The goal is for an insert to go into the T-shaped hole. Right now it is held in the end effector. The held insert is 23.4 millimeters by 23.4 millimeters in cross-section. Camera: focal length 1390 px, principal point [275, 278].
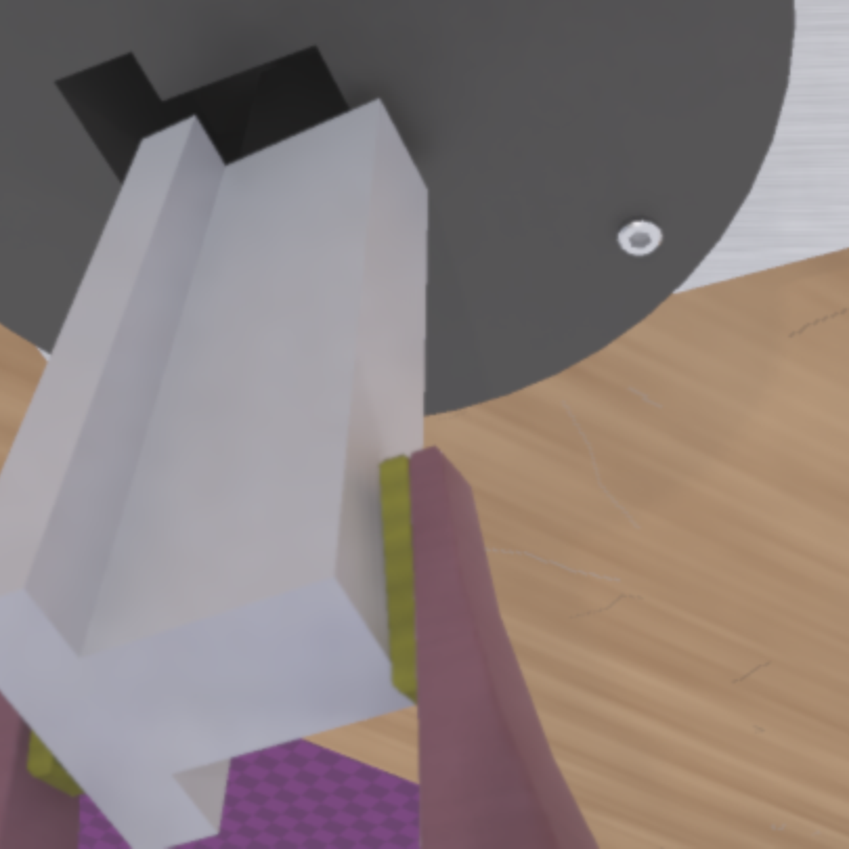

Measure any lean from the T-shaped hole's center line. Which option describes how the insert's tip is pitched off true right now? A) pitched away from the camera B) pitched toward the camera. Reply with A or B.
A
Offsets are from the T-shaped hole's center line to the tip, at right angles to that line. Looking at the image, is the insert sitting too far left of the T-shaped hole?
No
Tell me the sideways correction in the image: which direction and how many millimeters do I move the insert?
Left, 8 mm
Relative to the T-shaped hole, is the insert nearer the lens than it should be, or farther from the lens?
Farther
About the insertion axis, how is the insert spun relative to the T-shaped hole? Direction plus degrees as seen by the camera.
CCW 3°
